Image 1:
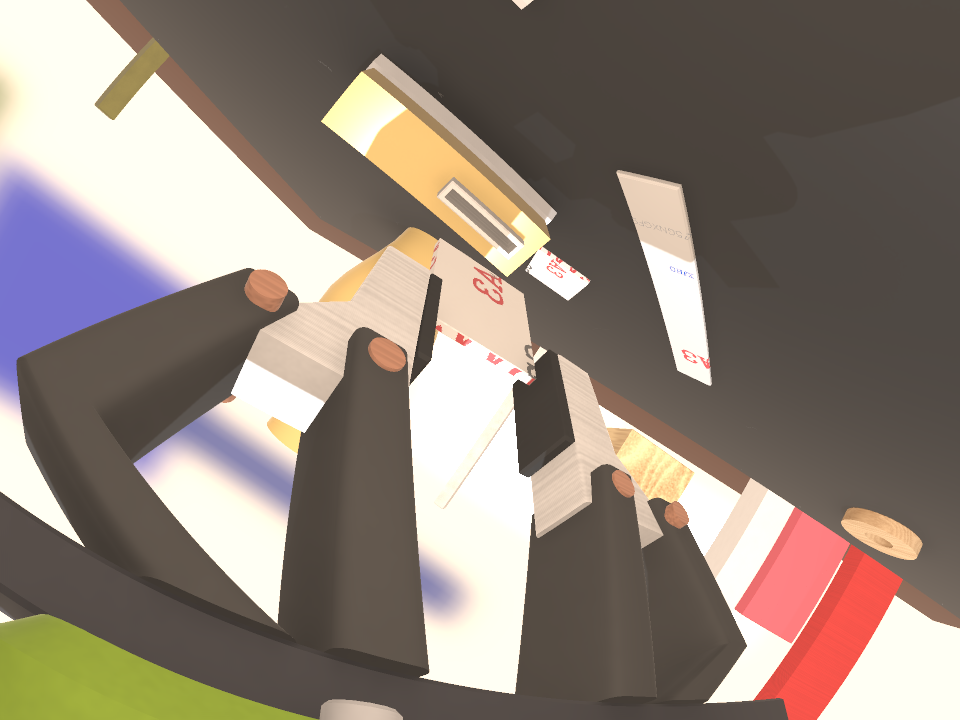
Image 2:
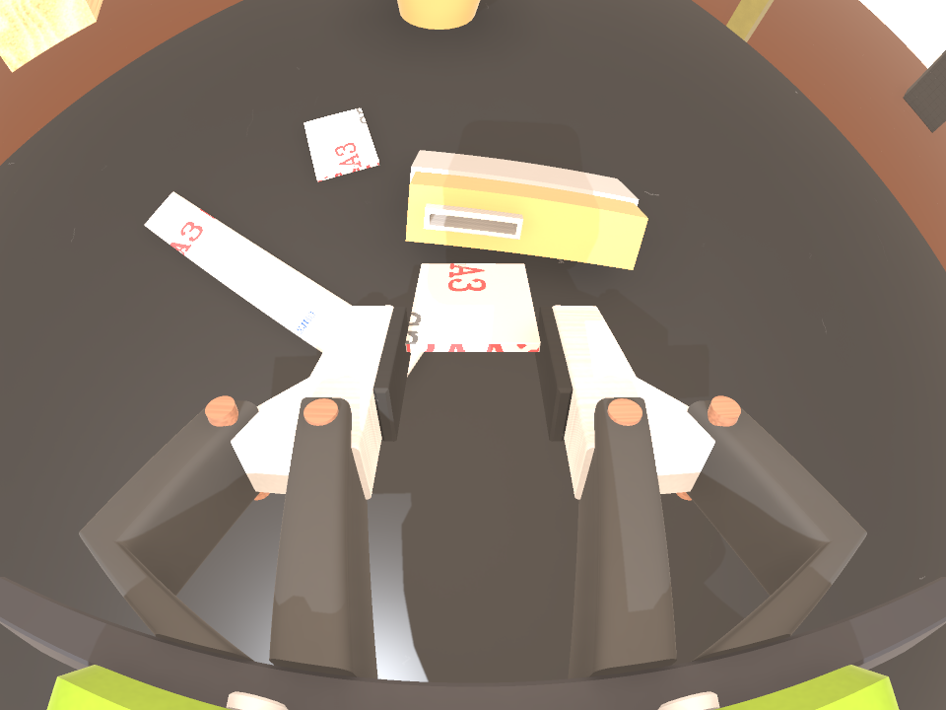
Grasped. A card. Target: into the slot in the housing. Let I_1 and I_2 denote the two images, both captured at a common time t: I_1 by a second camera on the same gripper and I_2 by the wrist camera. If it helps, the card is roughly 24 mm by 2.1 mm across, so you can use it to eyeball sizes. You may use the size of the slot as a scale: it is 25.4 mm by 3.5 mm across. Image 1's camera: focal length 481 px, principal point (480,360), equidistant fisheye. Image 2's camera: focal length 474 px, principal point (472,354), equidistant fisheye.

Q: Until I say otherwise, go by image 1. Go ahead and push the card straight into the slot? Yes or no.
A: No. Turn the card 7° clockwise, as seen from its tail end. Then push it straight in.
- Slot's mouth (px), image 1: (481,222)
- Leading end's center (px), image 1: (480,269)
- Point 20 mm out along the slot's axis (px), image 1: (480,251)
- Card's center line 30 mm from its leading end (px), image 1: (480,344)
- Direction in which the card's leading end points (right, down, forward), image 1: [0.00, -0.60, 0.80]
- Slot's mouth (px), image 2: (473,224)
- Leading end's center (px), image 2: (472,267)
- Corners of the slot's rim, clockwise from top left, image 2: (430,213), (517,223), (515,234), (428,224)
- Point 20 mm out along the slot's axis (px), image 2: (473,251)
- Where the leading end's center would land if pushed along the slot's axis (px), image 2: (472,223)
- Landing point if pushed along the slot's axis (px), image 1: (481,222)

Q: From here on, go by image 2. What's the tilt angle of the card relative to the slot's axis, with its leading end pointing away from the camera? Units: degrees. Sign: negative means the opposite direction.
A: -1
